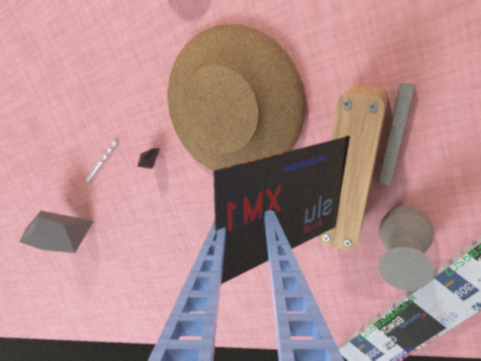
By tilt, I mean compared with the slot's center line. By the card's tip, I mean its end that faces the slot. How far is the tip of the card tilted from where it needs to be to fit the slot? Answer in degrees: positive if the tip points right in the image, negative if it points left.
+25°
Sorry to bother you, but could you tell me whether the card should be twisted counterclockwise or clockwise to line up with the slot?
Clockwise
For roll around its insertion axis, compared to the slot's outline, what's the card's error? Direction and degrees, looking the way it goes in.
Counterclockwise 3°
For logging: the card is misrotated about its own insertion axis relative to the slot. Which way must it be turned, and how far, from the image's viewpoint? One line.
clockwise 3 degrees
